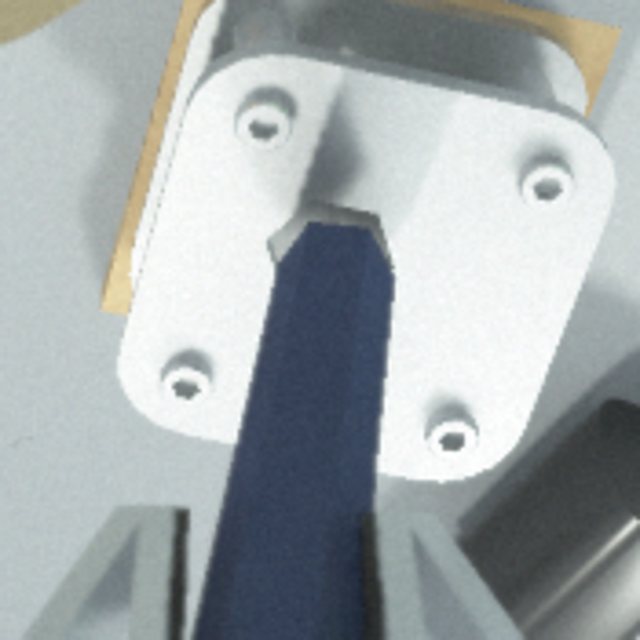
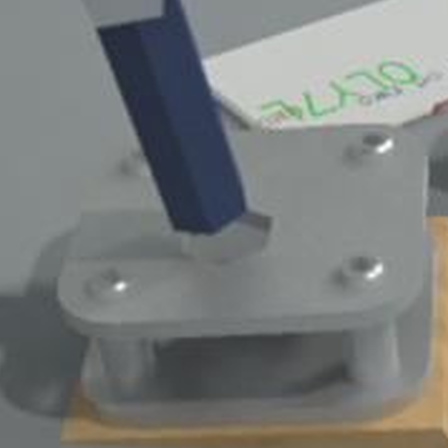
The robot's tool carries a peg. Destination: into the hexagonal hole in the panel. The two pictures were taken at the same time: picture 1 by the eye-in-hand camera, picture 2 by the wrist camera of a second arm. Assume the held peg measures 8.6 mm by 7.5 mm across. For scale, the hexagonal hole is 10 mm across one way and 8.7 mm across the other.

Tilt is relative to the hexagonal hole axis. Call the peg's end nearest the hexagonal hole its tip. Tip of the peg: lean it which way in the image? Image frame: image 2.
Left

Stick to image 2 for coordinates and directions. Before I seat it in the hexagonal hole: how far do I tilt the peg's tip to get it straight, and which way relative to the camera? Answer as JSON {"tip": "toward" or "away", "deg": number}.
{"tip": "toward", "deg": 8}

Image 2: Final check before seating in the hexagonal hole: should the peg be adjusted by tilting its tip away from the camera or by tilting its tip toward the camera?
It should be adjusted by tilting its tip 8° toward the camera.

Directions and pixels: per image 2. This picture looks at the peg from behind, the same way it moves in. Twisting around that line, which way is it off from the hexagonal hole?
Counterclockwise.

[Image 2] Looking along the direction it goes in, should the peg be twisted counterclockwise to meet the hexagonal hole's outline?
No.

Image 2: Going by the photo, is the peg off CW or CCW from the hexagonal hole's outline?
It's off 12° CCW.

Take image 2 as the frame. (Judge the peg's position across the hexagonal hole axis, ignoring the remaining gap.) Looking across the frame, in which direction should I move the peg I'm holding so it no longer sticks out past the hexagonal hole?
To the right.
